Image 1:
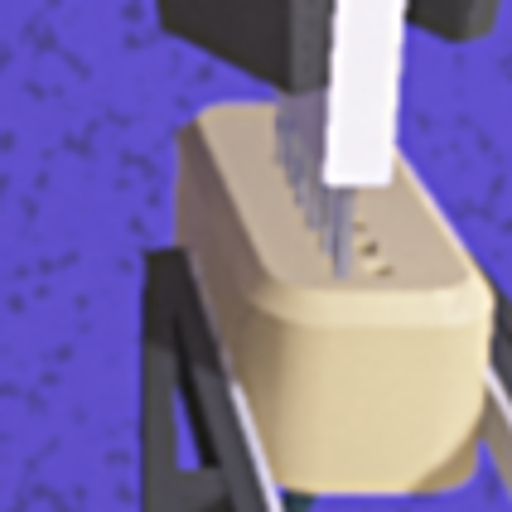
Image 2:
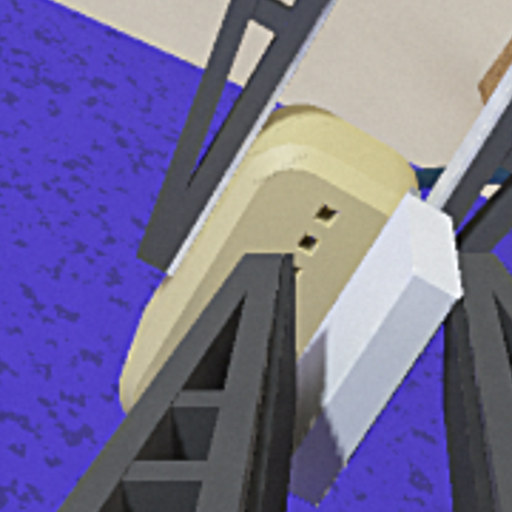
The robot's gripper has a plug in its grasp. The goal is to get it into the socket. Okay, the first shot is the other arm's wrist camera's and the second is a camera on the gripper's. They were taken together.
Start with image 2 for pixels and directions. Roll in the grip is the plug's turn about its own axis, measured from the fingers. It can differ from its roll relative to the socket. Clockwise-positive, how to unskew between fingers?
-31°
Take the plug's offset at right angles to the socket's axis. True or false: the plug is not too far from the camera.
True
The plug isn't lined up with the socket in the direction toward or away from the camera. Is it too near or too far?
Too near
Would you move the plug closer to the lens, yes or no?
No
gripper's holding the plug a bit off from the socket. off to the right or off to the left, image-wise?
to the right
